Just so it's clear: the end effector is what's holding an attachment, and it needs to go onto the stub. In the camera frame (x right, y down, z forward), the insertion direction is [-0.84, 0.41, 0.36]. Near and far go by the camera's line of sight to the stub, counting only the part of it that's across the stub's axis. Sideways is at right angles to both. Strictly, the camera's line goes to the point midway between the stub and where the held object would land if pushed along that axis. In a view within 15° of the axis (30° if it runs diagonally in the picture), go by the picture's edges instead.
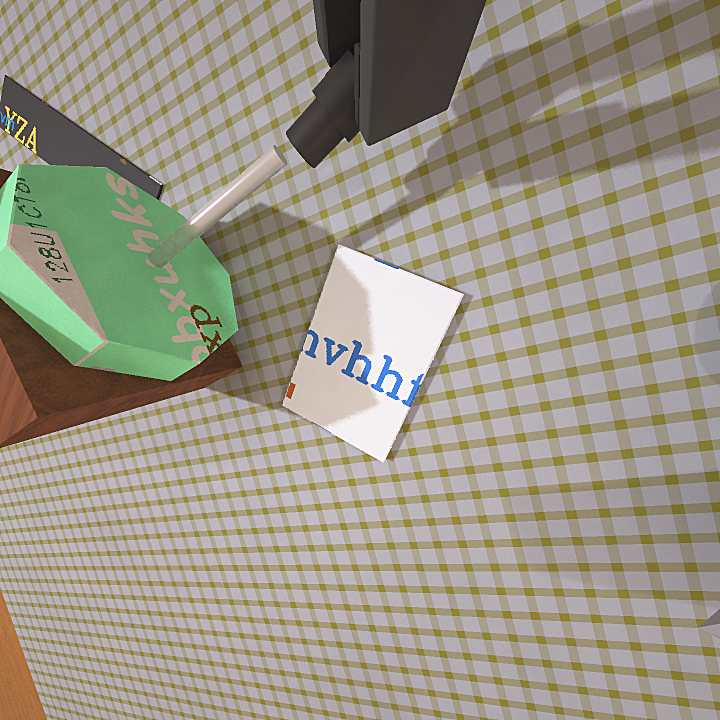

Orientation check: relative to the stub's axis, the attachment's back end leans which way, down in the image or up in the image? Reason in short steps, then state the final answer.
Leading end at [300, 151]
10 mm back along its center line: [326, 122]
If it were straight, that would be at [329, 126]
The difference has a component of 5.2 px up in the image
At about 4.52 px/mm, that's 5.2 / 4.52 = 1.2 mm
Its back end leans asin(1.2 / 10) = 7° that way, so its leading end points down in the image
=> up
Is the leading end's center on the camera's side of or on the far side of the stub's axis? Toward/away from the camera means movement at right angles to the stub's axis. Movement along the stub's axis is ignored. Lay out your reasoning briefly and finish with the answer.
Leading end at [300, 151], stub at [280, 155]
Gap along the axis ≈ 4.2 mm
Pushed straight on, it lands at [288, 160]
Its miss has a component of 3.2 px away from the camera
Scale that way ≈ 0.92 px/mm
Offset = 3.2 / 0.92 = 3.5 mm
=> far side
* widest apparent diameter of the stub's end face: 24 px
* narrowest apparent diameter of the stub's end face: 5 px
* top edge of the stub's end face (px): [273, 145]
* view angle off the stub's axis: 76 deg
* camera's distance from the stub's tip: 10.5 cm
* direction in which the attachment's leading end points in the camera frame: [-0.77, 0.54, 0.35]
